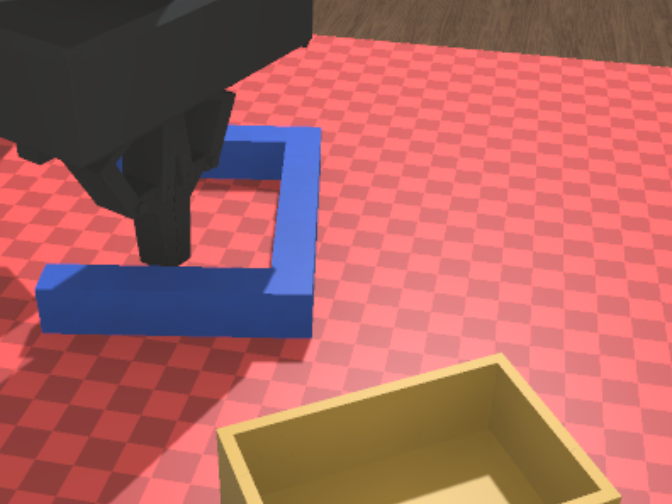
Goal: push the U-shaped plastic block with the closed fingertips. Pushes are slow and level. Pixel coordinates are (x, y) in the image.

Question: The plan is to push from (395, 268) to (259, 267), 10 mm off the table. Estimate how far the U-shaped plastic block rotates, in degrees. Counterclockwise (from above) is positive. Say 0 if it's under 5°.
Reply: -16
